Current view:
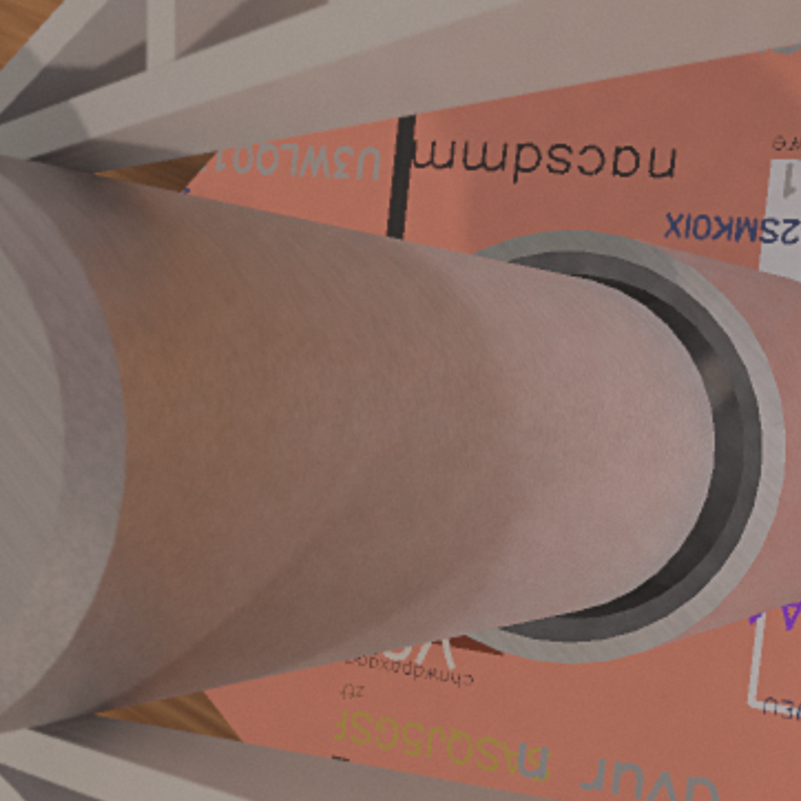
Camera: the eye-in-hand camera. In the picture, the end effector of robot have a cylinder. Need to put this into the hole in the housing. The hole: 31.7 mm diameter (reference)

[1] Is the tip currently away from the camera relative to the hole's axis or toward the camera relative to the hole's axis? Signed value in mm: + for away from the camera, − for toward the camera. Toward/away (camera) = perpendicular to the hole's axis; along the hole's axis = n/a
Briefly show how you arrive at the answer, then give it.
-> Tip at (548, 444), hole at (559, 446)
Gap along the axis ≈ 2.5 mm
Pushed straight in, it lands at (557, 443)
Its miss has a component of 1.6 px away from the camera
Scale that way ≈ 10.81 px/mm
Offset = 1.6 / 10.81 = 0.1 mm
=> 0.1
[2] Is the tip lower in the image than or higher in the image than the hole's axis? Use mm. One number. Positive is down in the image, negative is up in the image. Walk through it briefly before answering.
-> Tip at (548, 444), hole at (559, 446)
Gap along the axis ≈ 2.5 mm
Pushed straight in, it lands at (557, 443)
Its miss has a component of 3.2 px up in the image
Scale that way ≈ 10.97 px/mm
Offset = 3.2 / 10.97 = 0.3 mm
=> -0.3
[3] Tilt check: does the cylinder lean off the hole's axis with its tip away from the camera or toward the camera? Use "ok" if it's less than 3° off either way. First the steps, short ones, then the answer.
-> If it were straight, the cylinder would be seen about 18° from end-on
It's seen about 19° from end-on
Its tail end leans 19 - 18 = 1° away from the camera, so its tip points toward the camera
=> ok
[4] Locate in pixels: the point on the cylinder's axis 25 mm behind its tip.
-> (445, 444)
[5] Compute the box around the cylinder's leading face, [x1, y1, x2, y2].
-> [411, 300, 696, 589]
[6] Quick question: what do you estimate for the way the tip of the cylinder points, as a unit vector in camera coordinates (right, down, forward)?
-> [0.55, 0.00, 0.83]
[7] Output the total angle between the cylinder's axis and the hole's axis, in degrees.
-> 1
